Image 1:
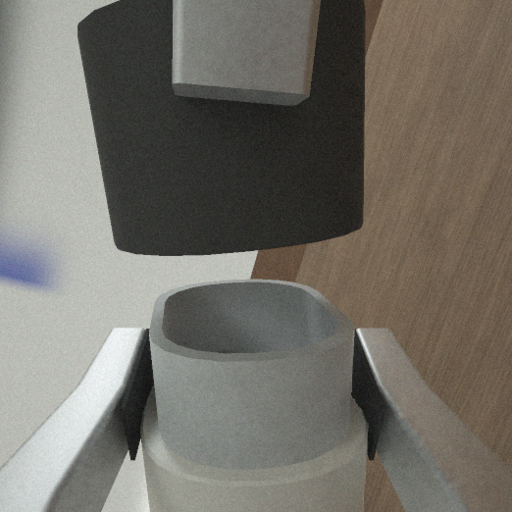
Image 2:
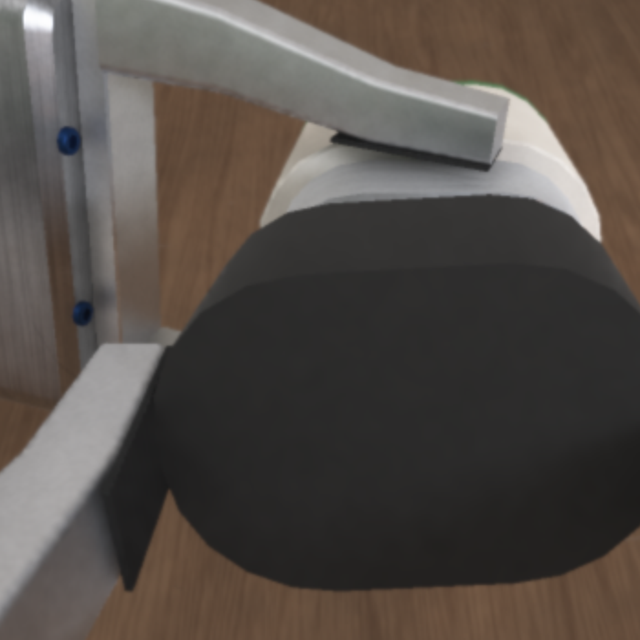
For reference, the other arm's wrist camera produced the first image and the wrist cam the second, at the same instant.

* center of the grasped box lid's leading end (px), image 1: [229, 224]
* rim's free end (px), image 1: [244, 309]
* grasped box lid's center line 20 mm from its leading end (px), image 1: [219, 114]
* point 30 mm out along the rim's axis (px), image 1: [239, 162]
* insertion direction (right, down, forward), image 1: [0.03, 0.94, 0.33]
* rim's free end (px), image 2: [432, 305]
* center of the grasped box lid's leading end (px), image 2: [418, 339]
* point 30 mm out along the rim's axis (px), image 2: [436, 393]
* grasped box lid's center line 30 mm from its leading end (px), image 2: [416, 439]
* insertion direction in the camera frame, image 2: [-0.01, -0.47, 0.88]
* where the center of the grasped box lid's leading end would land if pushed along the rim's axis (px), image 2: [417, 291]
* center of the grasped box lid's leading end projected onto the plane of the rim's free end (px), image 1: [232, 313]
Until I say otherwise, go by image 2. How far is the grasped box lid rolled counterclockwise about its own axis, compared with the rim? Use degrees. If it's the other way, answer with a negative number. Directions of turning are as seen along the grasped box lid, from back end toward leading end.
3
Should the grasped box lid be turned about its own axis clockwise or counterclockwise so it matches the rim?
clockwise
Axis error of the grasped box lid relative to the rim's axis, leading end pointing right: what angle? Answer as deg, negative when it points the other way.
1
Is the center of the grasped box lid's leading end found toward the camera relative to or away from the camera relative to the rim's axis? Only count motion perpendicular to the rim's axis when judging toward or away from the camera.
toward
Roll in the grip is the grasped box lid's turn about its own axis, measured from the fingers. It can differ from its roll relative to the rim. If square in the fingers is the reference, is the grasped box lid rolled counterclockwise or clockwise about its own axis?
counterclockwise
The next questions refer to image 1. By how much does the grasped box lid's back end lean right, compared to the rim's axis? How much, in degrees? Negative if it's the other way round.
-3
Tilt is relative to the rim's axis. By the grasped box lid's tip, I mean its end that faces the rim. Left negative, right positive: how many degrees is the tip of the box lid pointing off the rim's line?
3°
